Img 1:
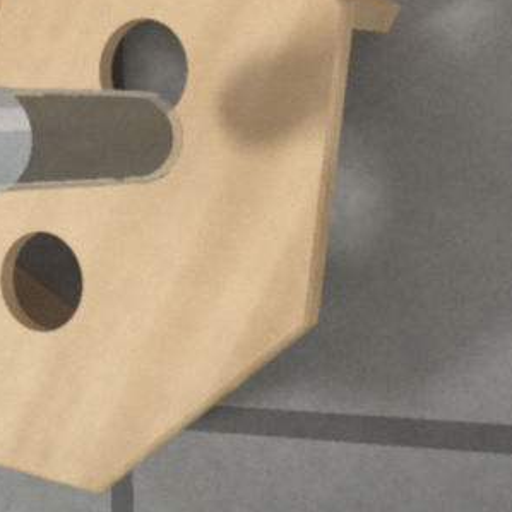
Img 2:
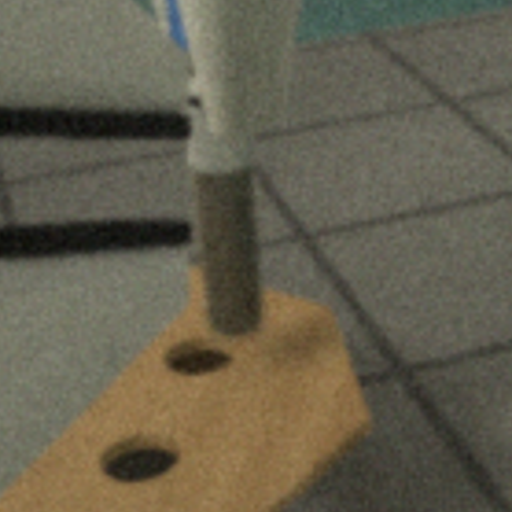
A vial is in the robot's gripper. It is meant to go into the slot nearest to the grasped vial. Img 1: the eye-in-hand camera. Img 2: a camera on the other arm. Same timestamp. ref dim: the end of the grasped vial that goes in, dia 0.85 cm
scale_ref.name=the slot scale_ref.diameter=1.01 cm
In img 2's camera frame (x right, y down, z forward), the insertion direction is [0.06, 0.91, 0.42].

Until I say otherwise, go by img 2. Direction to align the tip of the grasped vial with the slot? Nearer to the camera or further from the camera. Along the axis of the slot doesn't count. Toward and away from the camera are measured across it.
Further

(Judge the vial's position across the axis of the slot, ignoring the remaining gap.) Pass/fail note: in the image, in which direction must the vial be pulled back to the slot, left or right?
Left

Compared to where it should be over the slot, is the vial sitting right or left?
right

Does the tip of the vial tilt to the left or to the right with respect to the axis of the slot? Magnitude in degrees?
Left, 1°

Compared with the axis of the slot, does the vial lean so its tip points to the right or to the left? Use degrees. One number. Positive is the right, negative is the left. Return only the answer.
-1

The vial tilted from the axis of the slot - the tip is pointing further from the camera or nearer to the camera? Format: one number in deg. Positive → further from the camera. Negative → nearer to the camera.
0
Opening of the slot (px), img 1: (142, 70)
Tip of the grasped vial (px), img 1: (147, 137)
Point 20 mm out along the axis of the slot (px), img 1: (20, 65)
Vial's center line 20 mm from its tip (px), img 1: (22, 139)
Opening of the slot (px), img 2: (199, 355)
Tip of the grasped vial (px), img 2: (236, 329)
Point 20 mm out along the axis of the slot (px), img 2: (183, 228)
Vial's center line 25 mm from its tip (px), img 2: (222, 159)
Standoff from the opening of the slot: 7 mm
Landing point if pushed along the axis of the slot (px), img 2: (241, 370)
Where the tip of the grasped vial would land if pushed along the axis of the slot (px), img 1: (184, 136)

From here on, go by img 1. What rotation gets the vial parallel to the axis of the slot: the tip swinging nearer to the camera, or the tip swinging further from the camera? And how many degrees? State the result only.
Nearer, 1°

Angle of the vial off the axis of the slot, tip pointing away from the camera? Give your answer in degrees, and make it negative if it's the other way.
1
